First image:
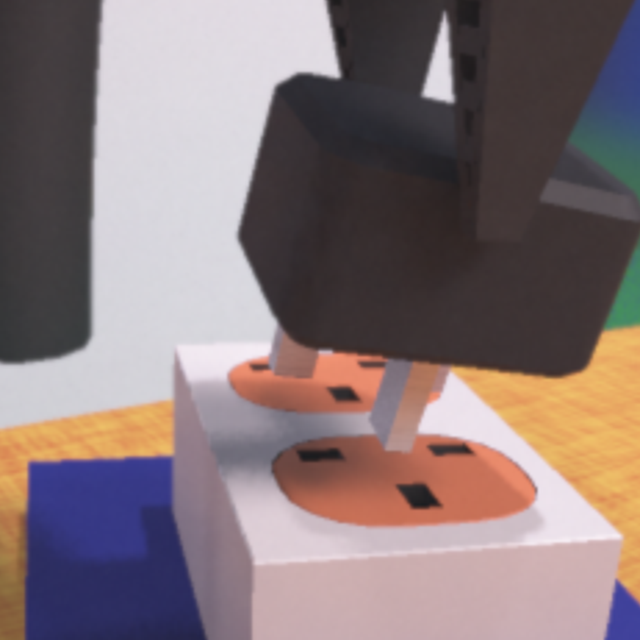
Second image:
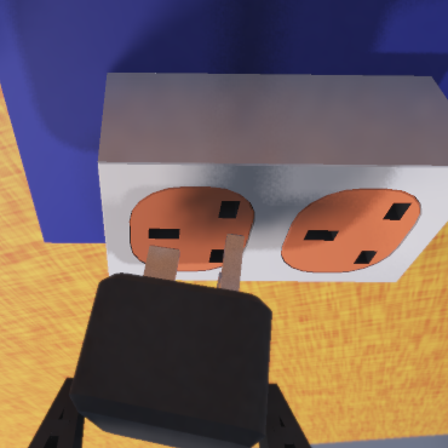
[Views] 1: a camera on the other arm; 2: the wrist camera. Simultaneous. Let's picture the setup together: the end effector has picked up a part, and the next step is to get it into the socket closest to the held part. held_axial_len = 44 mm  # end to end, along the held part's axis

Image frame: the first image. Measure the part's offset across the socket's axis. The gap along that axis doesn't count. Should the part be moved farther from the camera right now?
Yes
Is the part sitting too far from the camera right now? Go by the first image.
No
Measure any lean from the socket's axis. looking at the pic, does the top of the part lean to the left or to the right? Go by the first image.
right
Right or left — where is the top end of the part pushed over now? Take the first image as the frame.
It is pushed over to the right.
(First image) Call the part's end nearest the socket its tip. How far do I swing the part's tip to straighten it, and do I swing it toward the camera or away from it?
8°, toward the camera
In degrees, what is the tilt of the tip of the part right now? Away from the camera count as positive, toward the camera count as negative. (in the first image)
+8°
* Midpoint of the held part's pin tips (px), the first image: (373, 411)
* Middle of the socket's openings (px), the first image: (403, 475)
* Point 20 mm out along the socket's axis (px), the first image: (414, 351)
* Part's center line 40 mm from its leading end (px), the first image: (453, 158)
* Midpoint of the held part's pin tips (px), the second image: (193, 253)
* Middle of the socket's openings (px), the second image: (190, 234)
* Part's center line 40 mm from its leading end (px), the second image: (167, 416)
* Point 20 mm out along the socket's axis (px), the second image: (194, 295)
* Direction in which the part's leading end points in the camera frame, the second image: [0.20, -0.85, 0.50]
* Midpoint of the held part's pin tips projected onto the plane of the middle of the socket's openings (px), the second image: (190, 221)
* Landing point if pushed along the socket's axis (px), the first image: (368, 478)
